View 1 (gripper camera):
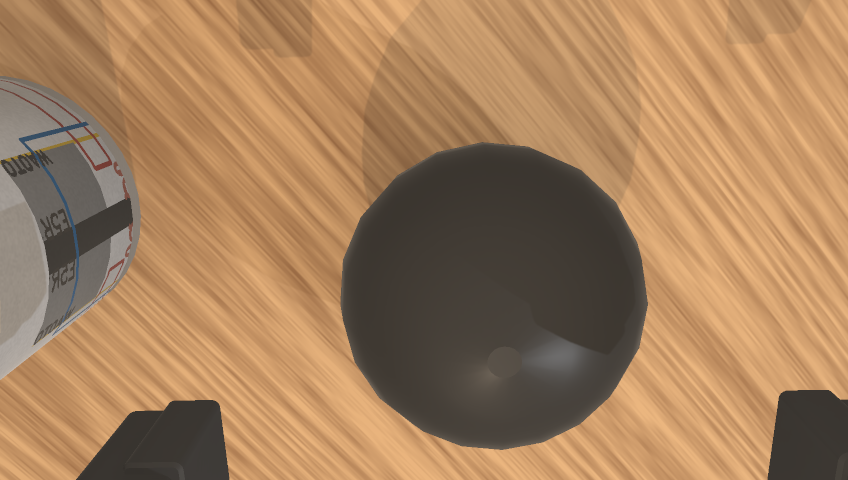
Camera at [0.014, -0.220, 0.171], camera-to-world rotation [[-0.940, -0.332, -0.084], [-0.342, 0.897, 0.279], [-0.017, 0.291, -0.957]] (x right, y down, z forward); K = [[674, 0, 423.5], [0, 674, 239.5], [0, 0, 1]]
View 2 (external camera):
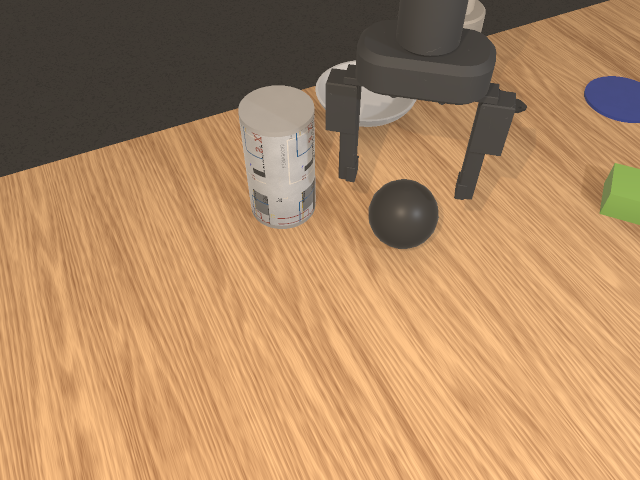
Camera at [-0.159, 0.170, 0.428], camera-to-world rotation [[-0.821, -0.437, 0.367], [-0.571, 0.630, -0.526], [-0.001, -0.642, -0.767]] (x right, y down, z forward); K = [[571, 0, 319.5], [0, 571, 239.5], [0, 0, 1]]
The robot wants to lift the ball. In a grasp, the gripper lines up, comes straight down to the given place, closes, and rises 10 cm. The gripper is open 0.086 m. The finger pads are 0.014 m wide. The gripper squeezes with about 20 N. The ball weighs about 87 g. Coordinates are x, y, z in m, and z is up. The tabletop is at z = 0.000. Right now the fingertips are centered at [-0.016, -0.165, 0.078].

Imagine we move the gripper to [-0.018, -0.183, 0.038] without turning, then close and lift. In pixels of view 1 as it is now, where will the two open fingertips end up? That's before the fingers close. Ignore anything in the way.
[315, 267] and [729, 258]

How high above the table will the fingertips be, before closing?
0.038 m

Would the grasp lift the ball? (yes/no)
yes

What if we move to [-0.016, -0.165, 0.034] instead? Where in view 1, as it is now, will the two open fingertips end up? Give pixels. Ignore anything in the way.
[286, 329] and [674, 322]
